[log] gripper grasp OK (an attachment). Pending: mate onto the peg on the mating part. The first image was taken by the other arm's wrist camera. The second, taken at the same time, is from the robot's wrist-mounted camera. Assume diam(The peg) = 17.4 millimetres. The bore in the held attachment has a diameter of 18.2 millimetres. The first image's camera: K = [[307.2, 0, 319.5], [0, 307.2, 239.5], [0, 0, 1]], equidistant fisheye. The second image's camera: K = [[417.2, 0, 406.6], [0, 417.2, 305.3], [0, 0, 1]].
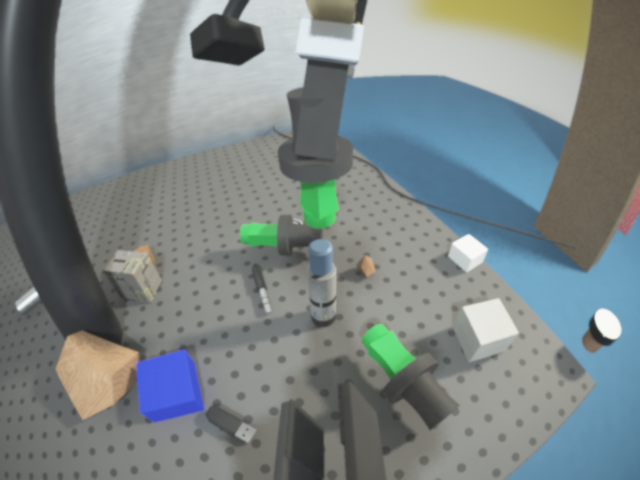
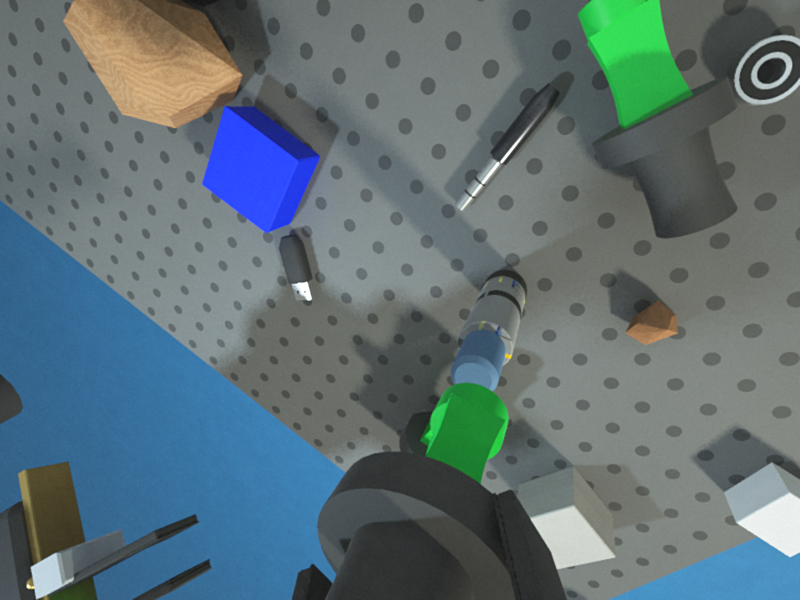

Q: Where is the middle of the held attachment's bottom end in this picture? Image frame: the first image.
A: (319, 218)
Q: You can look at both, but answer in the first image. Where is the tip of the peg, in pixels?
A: (320, 245)
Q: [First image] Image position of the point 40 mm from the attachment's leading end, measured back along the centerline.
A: (316, 167)
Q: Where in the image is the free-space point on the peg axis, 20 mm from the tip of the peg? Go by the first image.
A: (319, 223)
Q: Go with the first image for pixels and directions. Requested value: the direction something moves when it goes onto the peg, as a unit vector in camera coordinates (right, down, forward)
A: [0.04, 0.76, 0.65]
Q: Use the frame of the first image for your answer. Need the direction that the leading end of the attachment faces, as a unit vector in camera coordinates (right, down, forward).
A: [0.05, 0.73, 0.69]
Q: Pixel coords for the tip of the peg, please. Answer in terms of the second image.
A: (472, 379)
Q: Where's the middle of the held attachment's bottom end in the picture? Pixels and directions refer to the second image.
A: (473, 411)
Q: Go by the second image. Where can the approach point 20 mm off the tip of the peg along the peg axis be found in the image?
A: (460, 413)
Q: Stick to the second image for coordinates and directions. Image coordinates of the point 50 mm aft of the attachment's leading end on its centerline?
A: (414, 559)
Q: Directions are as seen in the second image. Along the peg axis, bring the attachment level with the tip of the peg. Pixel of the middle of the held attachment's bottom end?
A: (484, 375)
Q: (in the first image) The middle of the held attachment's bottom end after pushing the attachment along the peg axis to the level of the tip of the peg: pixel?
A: (320, 241)
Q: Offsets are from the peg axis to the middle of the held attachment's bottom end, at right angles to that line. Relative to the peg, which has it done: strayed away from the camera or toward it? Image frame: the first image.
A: away
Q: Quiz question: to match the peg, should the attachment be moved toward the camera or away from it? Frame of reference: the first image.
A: Toward it
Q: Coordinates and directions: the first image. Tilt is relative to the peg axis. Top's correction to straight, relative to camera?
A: 3° away from the camera.
